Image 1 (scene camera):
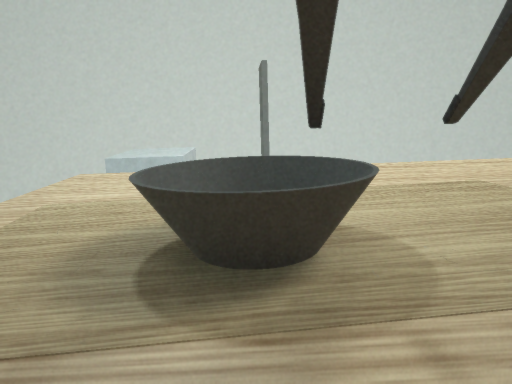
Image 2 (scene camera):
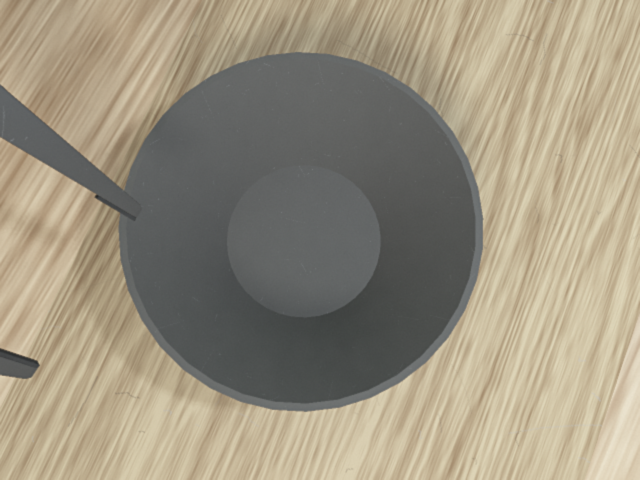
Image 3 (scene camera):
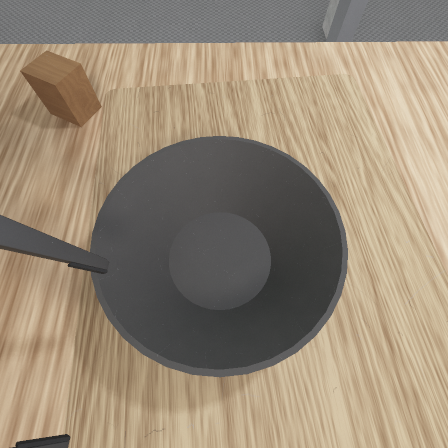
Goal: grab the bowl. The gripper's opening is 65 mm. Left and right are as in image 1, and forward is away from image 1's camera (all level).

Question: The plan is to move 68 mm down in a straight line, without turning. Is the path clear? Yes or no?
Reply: No
